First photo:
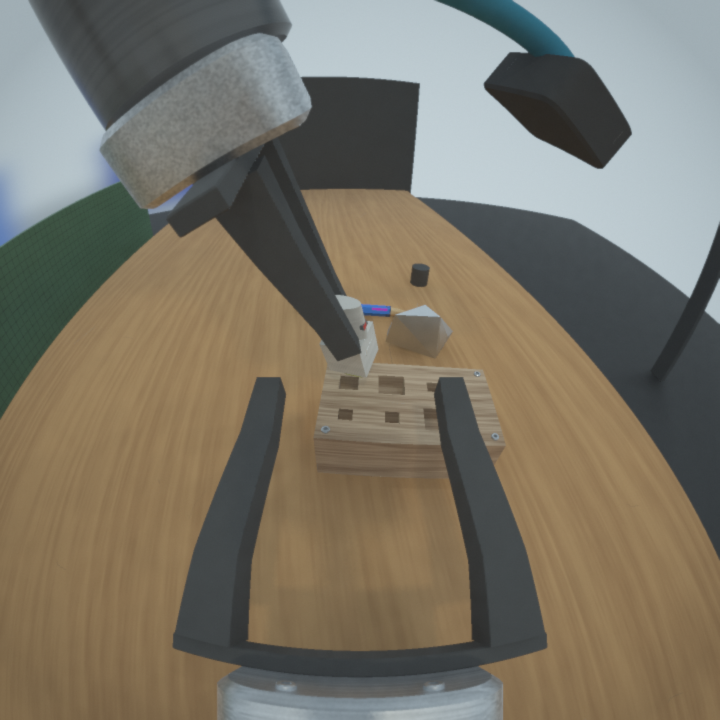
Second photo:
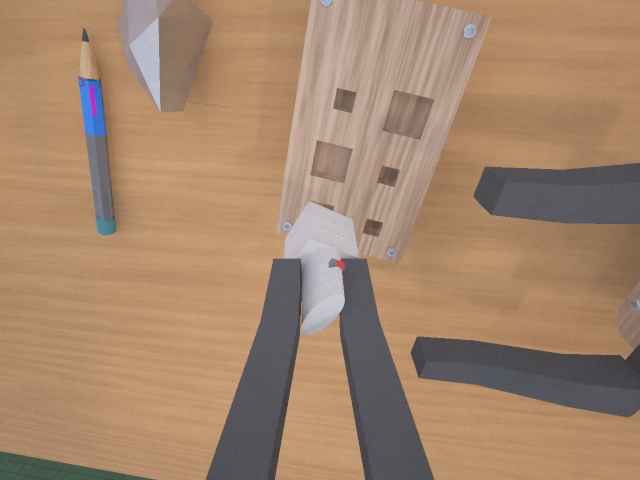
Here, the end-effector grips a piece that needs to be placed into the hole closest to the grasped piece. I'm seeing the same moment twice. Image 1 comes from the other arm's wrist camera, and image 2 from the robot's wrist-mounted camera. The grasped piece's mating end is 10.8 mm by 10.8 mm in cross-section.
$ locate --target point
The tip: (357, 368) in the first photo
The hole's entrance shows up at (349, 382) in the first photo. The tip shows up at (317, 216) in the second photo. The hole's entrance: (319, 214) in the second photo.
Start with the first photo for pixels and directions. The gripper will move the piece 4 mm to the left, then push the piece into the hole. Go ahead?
No. Tilt the piece's tail end 12° to the right and 13° away from the viewer, pivoting on its tip. Twist it 18° anticlockwise, as seen from its tail end. Then make that move, and push it straight in.
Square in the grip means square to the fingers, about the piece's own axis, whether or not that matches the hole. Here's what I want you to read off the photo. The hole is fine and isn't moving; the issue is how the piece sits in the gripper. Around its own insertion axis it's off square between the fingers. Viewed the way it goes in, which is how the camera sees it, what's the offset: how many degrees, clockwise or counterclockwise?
29 degrees clockwise
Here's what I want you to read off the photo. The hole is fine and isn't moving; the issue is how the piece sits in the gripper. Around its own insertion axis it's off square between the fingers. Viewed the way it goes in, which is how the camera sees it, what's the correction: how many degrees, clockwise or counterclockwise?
29 degrees counterclockwise
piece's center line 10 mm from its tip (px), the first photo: (353, 357)
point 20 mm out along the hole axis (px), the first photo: (349, 355)
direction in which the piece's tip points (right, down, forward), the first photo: [0.17, 0.60, 0.78]
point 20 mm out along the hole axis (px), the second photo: (311, 234)
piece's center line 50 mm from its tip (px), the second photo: (321, 311)
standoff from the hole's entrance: 11 mm
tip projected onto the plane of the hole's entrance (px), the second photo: (321, 206)
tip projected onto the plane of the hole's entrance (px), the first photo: (356, 382)
